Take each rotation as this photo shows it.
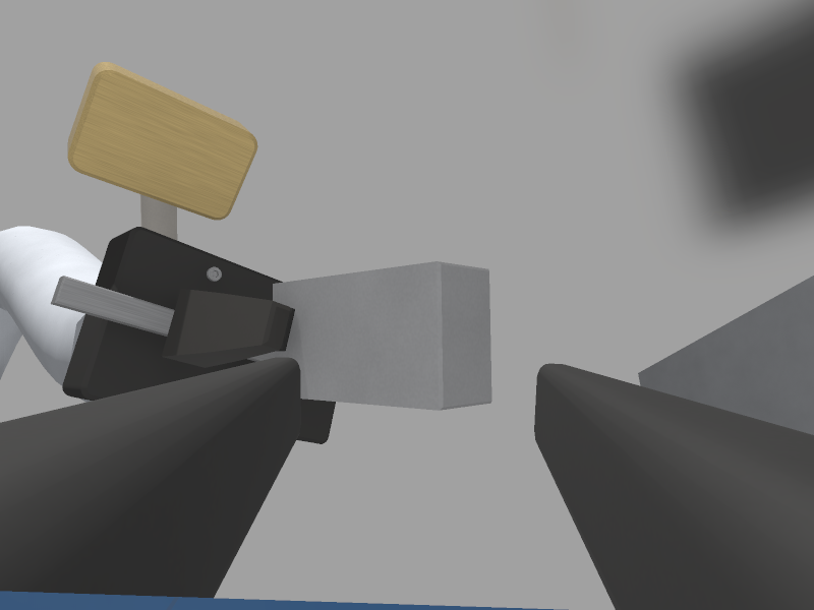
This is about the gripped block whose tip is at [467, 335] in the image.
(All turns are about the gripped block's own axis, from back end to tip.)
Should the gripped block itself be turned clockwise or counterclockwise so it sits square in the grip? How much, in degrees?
clockwise, 16°
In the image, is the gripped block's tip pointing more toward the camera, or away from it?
toward
